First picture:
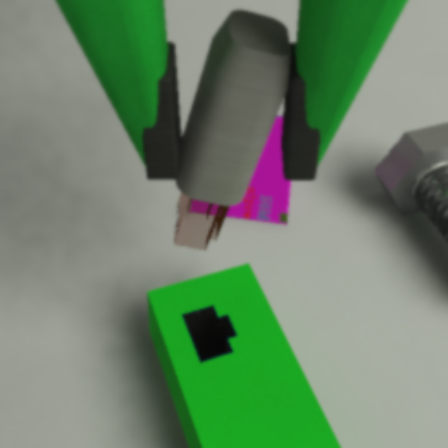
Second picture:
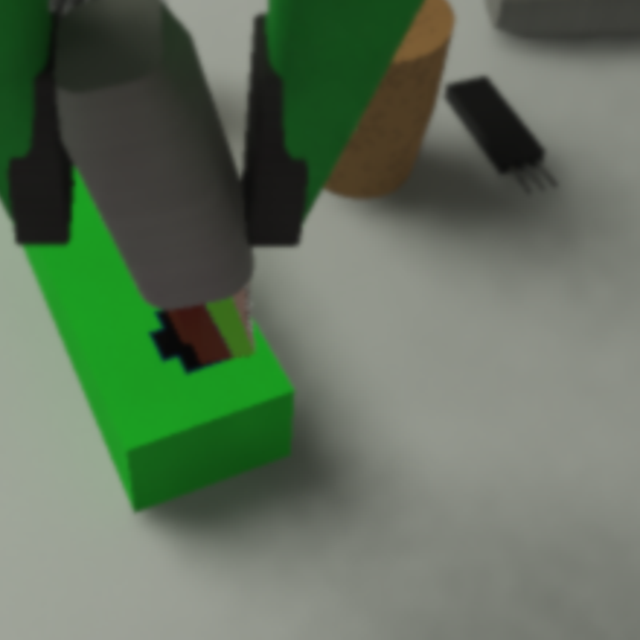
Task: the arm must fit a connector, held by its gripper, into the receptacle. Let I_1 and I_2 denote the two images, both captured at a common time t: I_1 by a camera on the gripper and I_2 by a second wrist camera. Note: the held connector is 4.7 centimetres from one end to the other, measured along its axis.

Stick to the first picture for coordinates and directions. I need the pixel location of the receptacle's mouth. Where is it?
(207, 333)
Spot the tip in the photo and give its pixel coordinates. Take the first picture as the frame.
(190, 228)
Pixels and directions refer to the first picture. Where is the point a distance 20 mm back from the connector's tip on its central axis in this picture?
(216, 155)
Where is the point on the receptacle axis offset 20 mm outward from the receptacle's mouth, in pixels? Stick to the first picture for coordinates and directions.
(209, 276)
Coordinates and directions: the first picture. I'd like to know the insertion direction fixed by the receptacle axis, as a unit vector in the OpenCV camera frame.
[-0.06, 0.71, 0.70]
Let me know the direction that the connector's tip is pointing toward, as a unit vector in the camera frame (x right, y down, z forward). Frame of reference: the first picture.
[-0.29, 0.74, 0.61]
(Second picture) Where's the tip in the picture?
(226, 320)
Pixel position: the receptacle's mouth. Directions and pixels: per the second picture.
(193, 334)
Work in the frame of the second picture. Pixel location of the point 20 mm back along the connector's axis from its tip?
(184, 220)
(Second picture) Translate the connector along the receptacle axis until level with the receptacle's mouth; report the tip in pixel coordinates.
(227, 408)
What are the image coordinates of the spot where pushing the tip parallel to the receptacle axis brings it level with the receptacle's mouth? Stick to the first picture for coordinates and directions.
(189, 282)
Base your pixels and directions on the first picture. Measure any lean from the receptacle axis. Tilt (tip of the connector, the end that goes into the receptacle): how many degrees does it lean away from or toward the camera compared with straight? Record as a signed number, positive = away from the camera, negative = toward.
-4°
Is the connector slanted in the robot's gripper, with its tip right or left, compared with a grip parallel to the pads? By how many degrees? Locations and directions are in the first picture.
left, 16°
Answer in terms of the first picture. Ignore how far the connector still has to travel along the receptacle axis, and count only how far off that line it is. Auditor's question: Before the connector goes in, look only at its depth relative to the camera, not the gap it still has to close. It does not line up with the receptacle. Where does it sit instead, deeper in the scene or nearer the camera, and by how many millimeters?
Deeper in the scene, 13.1 mm
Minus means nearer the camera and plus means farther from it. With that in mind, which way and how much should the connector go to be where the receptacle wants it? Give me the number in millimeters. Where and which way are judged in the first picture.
-13.1 mm
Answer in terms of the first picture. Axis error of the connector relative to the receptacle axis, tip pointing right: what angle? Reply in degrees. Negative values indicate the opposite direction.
-13
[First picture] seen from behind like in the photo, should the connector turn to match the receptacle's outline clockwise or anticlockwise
anticlockwise
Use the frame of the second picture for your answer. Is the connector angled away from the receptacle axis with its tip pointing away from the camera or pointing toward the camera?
away
